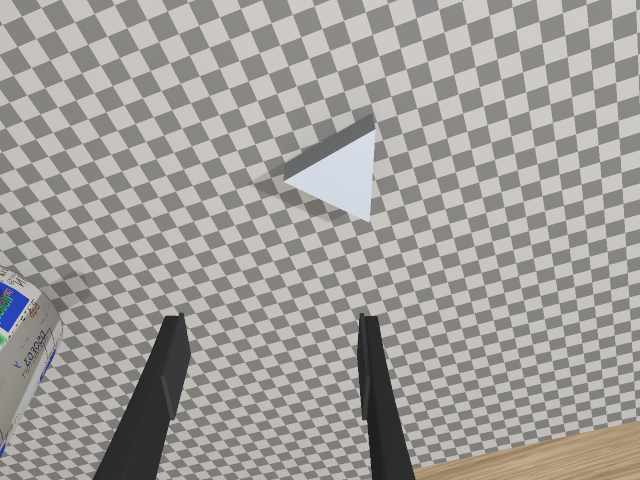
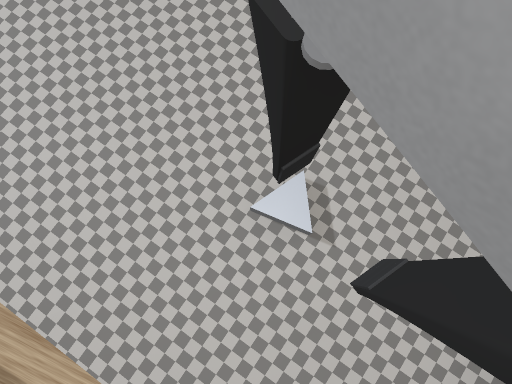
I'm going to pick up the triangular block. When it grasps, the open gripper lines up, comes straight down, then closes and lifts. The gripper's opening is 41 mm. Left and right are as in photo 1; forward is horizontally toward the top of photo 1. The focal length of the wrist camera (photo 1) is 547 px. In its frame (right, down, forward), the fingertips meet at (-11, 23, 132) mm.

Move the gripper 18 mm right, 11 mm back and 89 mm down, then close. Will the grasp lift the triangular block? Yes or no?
No

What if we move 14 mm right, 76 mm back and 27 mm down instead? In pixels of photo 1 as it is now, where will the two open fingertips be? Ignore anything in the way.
(269, 434) and (383, 434)

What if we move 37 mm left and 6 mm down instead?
(43, 317) and (208, 317)

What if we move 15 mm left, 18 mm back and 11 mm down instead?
(151, 353) and (300, 353)

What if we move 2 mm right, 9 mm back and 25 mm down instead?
(214, 296) and (357, 296)

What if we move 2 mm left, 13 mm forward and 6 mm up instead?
(167, 309) and (355, 309)

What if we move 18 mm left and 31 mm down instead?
(144, 257) and (287, 257)

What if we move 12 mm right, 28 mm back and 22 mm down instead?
(253, 348) and (388, 349)
